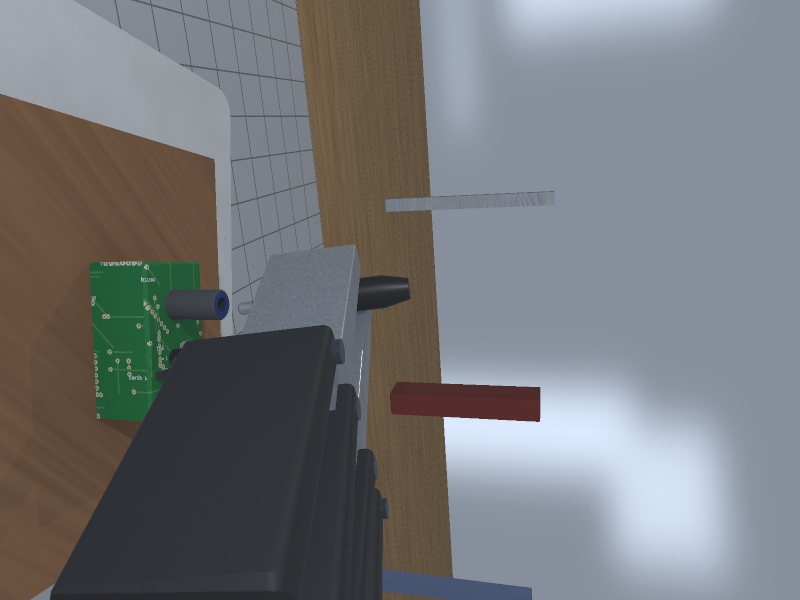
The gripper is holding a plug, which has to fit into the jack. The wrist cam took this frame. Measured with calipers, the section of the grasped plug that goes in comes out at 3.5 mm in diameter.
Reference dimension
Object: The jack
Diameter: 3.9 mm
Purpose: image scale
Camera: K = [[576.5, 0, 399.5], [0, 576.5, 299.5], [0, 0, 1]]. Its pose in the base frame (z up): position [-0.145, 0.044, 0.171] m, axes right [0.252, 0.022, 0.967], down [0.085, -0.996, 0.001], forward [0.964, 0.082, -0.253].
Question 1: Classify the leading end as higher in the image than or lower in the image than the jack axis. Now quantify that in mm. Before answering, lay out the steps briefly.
Leading end at (239, 309), jack at (221, 304)
Gap along the axis ≈ 4.4 mm
Pushed straight in, it lands at (225, 309)
Its miss has a component of 4.3 px toward the bottom of the picture
Scale that way ≈ 3.63 px/mm
Offset = 4.3 / 3.63 = 1.2 mm
=> Lower, 1.2 mm
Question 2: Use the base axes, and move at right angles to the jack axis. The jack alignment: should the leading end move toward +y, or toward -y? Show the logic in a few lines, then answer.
Move toward the bottom of the picture ≈ -1.2 mm, along [0.07, -1.00, 0.00]
Move further from the camera ≈ -1.8 mm, along [1.00, 0.07, 0.00]
y: -1.2 × -1.0 + -1.8 × 0.07 = 1.1 mm
=> +y
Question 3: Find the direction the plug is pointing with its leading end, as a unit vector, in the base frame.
[-0.15, -0.13, -0.98]
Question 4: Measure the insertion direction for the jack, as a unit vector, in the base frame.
[0.00, 0.00, -1.00]
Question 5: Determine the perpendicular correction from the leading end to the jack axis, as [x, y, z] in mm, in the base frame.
[-1.9, 1.1, 0.0]
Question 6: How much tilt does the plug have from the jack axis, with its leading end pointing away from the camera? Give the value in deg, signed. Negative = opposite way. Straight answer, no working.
-9
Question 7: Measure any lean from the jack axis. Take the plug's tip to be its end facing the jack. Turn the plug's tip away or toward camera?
away
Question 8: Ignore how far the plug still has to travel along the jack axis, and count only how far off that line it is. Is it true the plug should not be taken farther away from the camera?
Yes
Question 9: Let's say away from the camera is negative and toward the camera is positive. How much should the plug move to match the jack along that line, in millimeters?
+1.8 mm
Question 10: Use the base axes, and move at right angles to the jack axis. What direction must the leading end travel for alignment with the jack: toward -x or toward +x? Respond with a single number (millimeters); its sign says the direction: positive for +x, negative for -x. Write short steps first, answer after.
Move toward the bottom of the picture ≈ -1.2 mm, along [0.07, -1.00, 0.00]
Move further from the camera ≈ -1.8 mm, along [1.00, 0.07, 0.00]
x: -1.2 × 0.07 + -1.8 × 1.0 = -1.9 mm
=> -1.9
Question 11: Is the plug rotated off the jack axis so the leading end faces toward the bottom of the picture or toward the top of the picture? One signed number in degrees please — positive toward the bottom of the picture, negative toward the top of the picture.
+7
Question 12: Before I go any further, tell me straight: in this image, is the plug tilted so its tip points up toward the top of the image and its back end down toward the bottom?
No
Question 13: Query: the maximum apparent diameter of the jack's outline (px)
14 px
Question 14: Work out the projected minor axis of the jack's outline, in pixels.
8 px
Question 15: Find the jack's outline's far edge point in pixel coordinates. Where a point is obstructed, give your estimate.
(225, 304)
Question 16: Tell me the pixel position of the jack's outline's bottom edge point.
(221, 311)
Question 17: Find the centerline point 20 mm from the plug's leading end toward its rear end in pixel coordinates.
(310, 300)
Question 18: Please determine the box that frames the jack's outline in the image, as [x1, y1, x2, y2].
[217, 297, 225, 311]
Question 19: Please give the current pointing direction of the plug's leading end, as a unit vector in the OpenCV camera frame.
[-0.99, 0.12, 0.09]
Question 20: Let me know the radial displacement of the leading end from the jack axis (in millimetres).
2.2 mm
